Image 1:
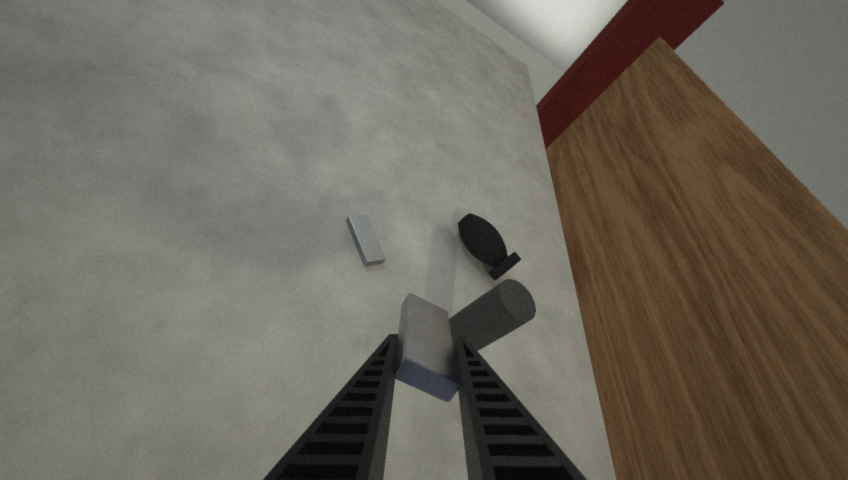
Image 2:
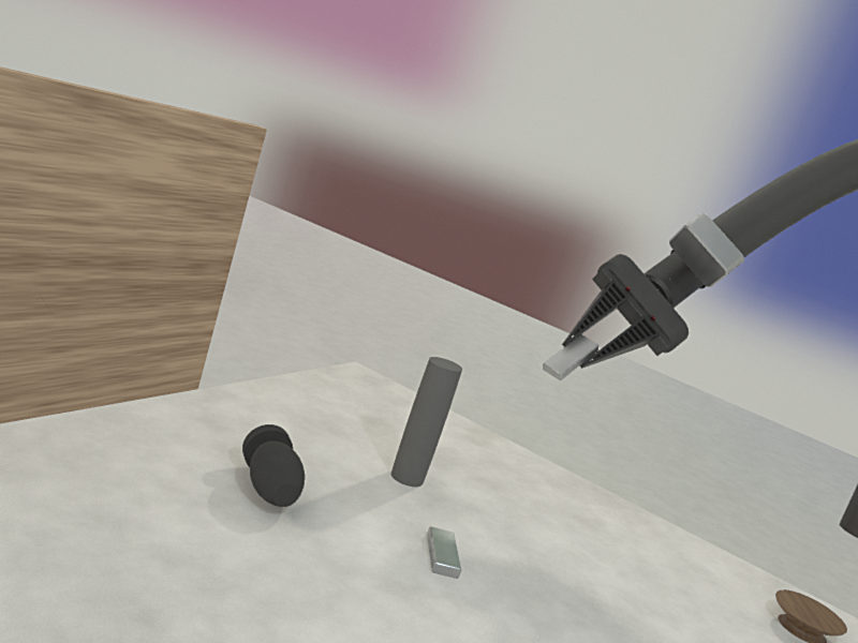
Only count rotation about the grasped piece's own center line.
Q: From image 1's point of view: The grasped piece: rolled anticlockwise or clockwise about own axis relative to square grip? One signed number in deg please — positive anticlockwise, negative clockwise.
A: -28

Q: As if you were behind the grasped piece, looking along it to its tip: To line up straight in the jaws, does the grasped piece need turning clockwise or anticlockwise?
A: Anticlockwise

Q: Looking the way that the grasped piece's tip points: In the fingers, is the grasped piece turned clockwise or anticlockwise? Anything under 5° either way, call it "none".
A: Clockwise

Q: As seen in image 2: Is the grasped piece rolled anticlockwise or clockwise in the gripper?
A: Anticlockwise
